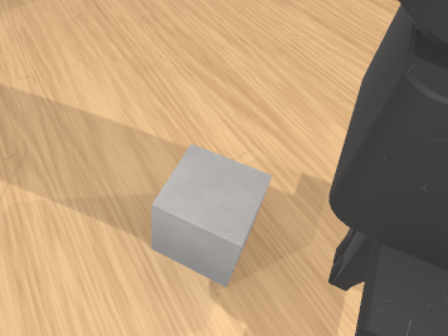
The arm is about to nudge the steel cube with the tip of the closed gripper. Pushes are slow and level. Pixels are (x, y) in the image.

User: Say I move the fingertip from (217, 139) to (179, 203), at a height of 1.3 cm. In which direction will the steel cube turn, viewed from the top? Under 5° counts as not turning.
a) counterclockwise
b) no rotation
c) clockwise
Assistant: a
